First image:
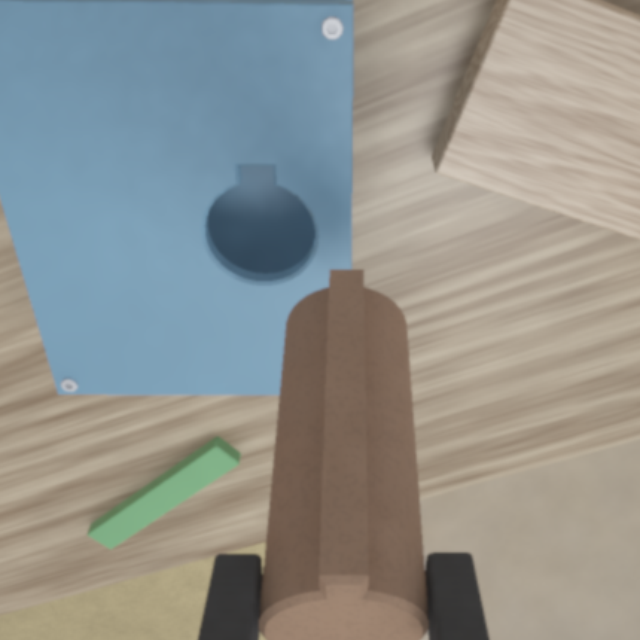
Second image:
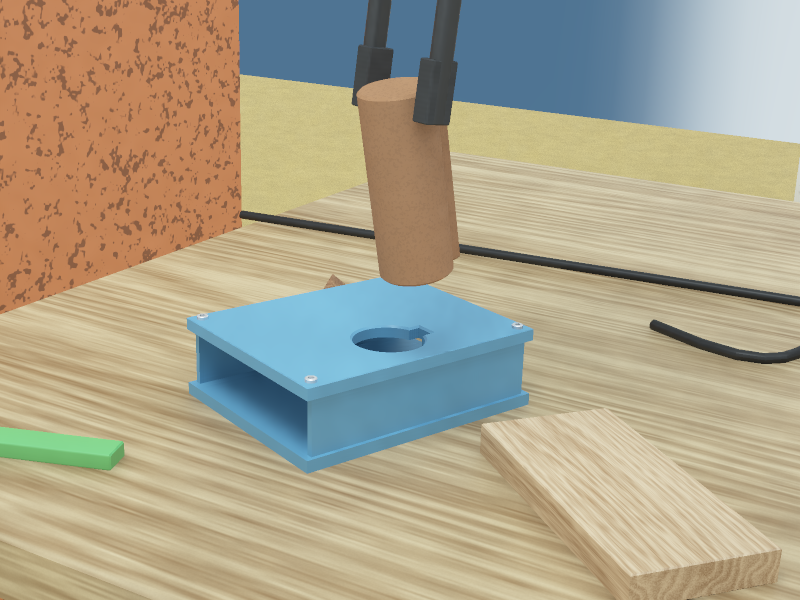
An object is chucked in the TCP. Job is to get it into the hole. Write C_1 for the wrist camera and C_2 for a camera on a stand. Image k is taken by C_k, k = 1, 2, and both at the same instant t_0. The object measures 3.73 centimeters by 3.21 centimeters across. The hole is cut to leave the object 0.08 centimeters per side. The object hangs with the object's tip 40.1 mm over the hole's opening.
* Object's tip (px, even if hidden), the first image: (346, 327)
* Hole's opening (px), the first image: (260, 235)
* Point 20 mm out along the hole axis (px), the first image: (253, 269)
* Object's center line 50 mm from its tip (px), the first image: (345, 488)
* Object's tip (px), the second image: (416, 272)
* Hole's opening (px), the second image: (388, 338)
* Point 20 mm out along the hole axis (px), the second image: (389, 297)
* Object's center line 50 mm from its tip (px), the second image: (404, 161)
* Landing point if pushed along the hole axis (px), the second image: (413, 358)
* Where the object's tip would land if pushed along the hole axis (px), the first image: (346, 253)

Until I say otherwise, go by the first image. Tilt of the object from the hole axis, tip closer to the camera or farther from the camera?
Closer

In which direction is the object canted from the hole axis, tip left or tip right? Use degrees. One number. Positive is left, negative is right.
1

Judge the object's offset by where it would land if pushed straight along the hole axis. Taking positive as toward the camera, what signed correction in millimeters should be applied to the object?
+2.8 mm
